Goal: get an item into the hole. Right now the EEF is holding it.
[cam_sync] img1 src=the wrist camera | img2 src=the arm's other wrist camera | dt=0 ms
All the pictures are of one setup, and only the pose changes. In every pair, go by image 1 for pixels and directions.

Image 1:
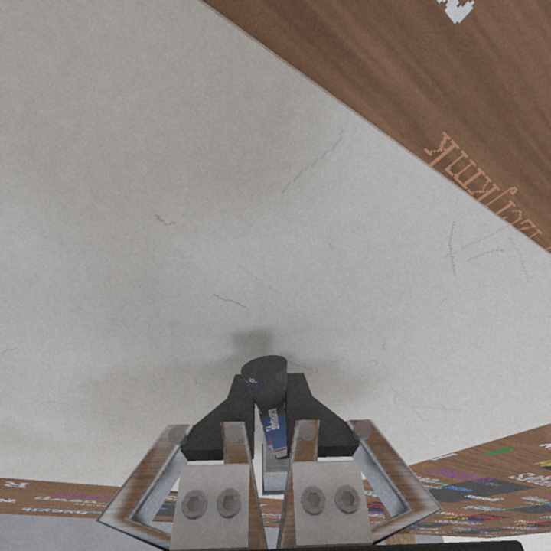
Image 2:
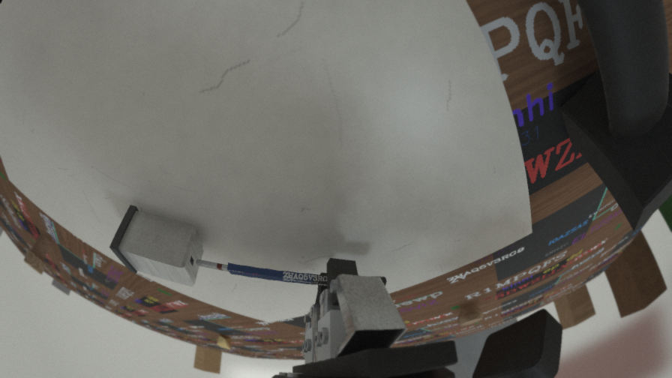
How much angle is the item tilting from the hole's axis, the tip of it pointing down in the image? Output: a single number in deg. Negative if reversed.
0

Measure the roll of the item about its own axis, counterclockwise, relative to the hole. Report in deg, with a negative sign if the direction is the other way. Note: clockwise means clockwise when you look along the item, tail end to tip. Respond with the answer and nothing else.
11

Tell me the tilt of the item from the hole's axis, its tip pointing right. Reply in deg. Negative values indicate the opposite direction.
4
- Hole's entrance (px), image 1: (281, 455)

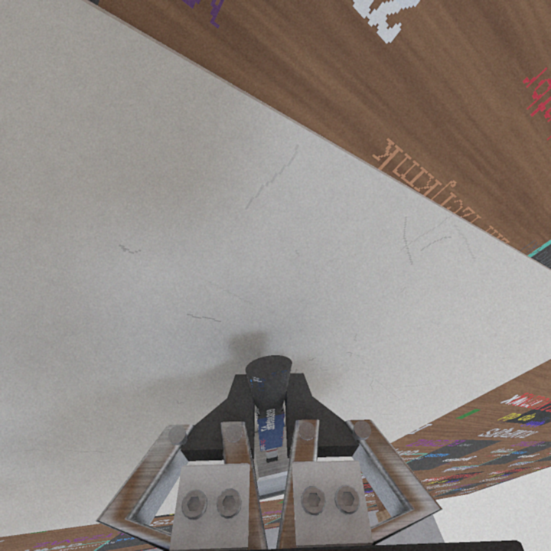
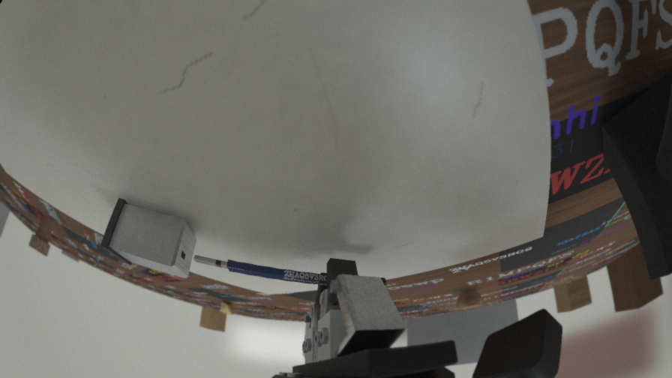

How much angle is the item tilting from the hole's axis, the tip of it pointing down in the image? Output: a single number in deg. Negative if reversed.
0

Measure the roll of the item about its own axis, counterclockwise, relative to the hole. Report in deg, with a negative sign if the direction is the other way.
0

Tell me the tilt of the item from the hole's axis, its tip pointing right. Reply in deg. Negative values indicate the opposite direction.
0
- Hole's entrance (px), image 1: (272, 458)
